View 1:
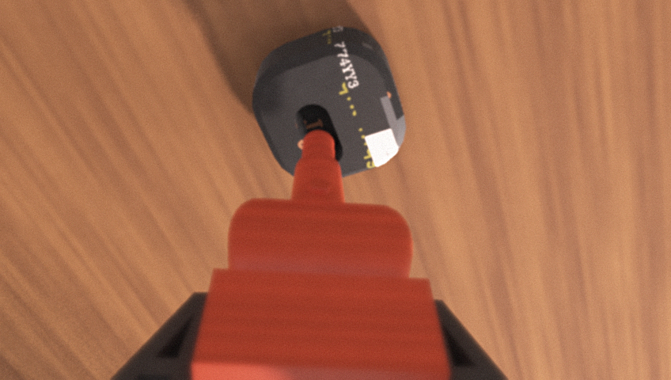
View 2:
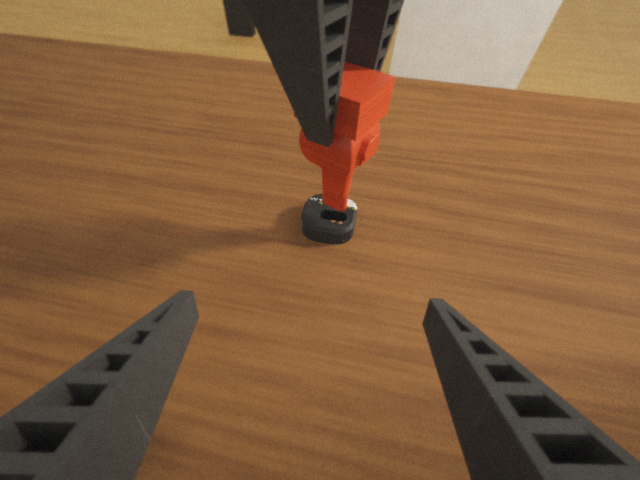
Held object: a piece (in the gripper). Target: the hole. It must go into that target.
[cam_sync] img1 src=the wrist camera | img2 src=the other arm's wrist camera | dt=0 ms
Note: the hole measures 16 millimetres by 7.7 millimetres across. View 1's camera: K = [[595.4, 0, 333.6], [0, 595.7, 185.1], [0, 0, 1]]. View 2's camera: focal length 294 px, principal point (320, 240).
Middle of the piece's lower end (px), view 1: (317, 160)
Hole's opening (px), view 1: (319, 136)
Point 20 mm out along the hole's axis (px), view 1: (319, 186)
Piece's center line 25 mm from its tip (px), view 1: (316, 235)
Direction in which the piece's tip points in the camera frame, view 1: [-0.02, -0.55, 0.83]
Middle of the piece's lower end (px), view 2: (334, 204)
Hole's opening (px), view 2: (333, 215)
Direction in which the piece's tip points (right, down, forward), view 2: [-0.02, 0.63, 0.78]
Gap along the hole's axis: 9 mm
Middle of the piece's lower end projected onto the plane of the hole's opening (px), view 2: (333, 216)
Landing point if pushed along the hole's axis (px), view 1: (317, 137)
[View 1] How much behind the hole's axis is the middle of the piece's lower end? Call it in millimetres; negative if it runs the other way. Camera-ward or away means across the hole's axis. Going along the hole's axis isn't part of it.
0
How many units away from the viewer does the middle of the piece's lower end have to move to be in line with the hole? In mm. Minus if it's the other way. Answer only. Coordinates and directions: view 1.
0
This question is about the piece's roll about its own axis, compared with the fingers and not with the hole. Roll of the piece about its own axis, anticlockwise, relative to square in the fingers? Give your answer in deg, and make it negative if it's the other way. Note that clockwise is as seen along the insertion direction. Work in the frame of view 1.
-2.3
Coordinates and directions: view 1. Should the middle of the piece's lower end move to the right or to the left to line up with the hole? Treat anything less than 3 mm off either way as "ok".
ok
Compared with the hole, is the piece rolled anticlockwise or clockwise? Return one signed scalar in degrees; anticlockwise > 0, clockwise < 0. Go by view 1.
-24.2
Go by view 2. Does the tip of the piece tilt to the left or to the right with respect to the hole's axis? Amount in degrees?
0.0°
